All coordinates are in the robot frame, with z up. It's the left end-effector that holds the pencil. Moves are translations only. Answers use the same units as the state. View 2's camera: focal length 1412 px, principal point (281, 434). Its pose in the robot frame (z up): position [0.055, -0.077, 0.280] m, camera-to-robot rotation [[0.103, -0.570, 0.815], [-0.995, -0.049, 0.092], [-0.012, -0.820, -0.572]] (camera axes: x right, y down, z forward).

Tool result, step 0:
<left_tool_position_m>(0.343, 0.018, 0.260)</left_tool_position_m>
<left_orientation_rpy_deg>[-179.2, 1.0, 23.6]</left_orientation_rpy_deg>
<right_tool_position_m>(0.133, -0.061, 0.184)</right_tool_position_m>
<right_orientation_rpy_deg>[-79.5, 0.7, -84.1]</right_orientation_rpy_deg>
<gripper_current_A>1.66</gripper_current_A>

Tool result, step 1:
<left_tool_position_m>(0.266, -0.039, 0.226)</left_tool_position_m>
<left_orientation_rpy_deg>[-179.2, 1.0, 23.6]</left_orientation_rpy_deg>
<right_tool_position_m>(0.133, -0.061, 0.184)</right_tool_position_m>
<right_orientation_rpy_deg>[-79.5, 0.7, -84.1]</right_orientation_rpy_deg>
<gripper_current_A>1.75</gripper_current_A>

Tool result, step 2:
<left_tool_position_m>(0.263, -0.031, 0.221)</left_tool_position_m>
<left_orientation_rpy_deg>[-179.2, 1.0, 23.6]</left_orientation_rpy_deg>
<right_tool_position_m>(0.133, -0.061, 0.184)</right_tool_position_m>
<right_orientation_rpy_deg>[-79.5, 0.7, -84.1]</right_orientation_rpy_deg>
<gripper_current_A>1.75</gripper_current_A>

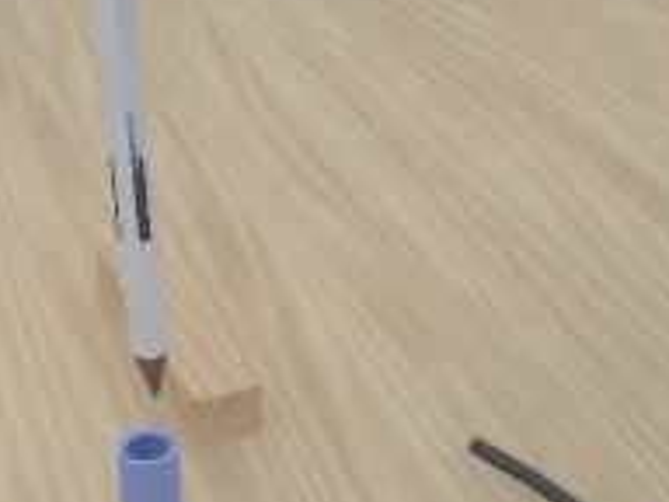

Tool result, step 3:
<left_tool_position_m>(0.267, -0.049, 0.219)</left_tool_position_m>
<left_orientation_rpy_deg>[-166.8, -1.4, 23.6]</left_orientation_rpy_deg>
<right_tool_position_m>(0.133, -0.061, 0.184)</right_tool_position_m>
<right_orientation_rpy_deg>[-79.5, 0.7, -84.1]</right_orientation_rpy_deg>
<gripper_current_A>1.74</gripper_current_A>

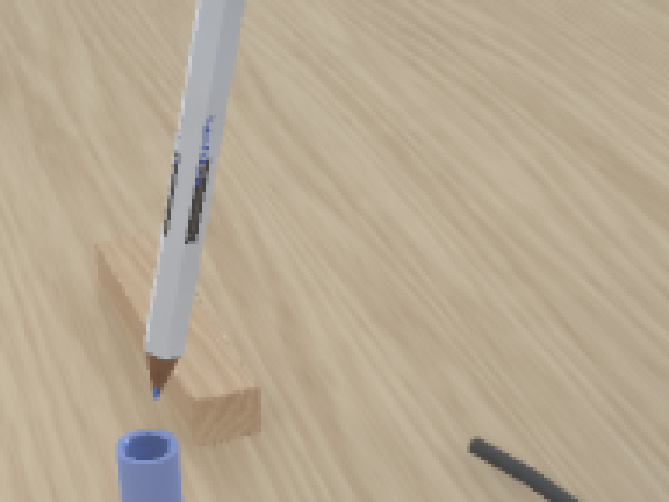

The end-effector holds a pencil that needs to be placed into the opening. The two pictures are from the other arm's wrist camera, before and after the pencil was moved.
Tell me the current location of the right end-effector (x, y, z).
(0.133, -0.061, 0.184)
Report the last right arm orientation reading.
[-79.5, 0.7, -84.1]
